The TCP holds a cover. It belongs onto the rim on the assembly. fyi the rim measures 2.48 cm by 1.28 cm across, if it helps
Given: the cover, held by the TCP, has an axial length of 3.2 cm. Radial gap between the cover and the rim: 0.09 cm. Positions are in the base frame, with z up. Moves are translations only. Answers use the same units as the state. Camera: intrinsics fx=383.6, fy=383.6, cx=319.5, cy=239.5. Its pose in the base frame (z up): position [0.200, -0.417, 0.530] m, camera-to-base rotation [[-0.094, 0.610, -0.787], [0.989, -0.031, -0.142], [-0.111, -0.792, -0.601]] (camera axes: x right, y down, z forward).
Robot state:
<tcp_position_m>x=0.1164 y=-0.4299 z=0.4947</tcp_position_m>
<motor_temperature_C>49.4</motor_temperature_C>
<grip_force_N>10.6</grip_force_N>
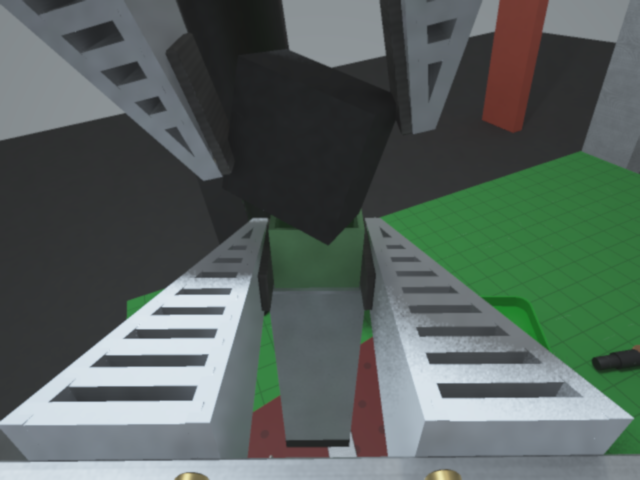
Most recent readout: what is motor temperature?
49.4 C

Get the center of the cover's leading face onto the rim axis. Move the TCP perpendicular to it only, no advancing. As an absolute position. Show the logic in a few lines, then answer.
Now at x=0.1164 y=-0.4299 z=0.4947
Move by x=-0.0012 y=0.0060 z=-0.0007
x: 0.1164 - 0.0012 = 0.1152
y: -0.4299 + 0.0060 = -0.4239
z: 0.4947 - 0.0007 = 0.4940
So: x=0.1152 y=-0.4239 z=0.4940
